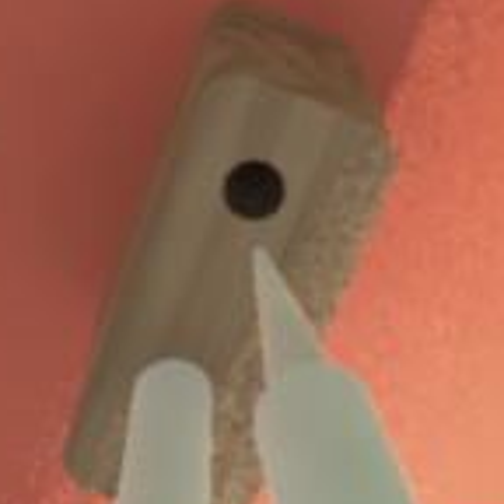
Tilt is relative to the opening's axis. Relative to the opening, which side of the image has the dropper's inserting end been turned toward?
Left
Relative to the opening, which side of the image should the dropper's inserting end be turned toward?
Right
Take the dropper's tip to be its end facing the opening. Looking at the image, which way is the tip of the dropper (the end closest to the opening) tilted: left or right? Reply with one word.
left
